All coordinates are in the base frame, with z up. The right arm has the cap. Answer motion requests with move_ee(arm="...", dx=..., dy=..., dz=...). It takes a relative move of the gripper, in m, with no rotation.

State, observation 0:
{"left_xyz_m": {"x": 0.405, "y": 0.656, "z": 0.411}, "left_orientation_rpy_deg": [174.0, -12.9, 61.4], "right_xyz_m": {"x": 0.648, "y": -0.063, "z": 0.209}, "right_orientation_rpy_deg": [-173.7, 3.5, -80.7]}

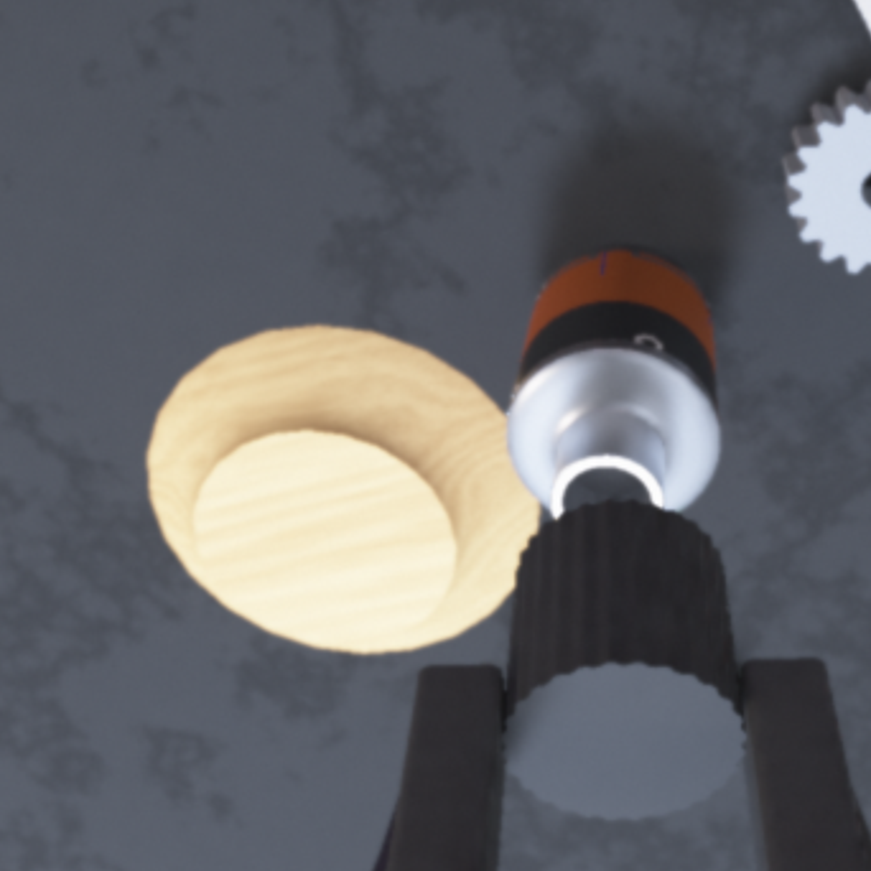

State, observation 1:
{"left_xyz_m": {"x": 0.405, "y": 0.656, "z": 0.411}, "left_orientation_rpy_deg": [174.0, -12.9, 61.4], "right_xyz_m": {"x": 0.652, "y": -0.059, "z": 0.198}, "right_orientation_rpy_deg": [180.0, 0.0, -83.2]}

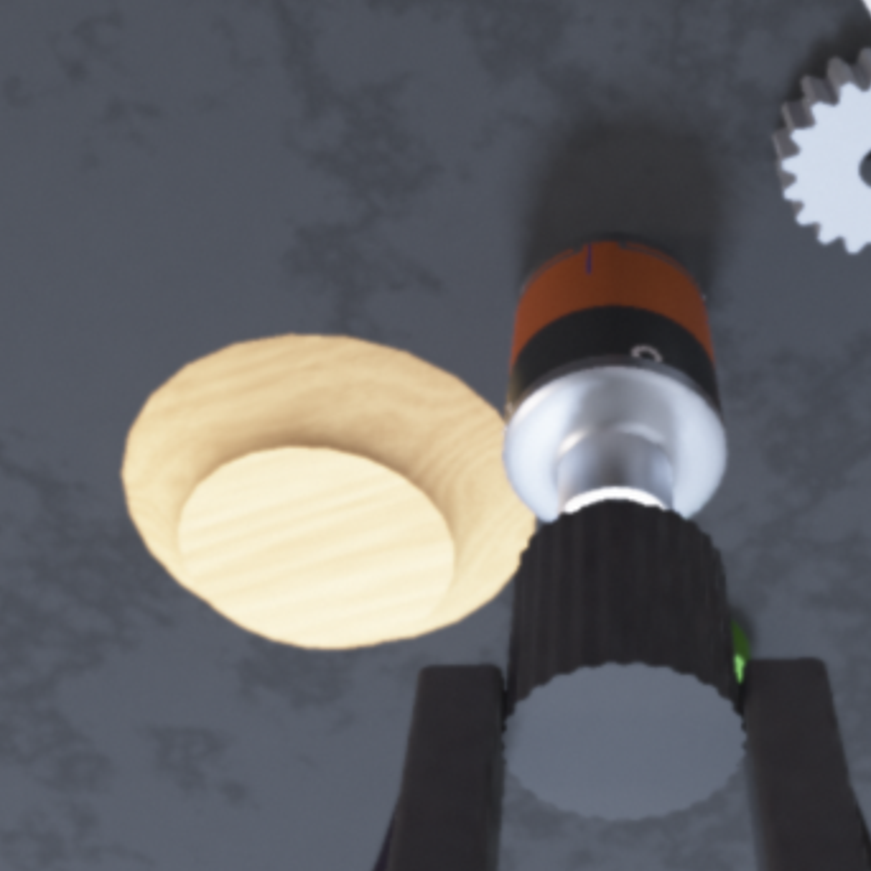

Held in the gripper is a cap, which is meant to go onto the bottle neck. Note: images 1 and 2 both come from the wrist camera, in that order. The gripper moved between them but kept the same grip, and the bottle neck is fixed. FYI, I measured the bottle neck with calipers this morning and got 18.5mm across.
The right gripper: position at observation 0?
{"x": 0.648, "y": -0.063, "z": 0.209}

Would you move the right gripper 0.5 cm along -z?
move_ee(arm="right", dx=0.000, dy=0.000, dz=-0.005)

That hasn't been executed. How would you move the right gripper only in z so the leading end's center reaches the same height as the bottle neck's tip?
move_ee(arm="right", dx=0.000, dy=0.000, dz=-0.029)
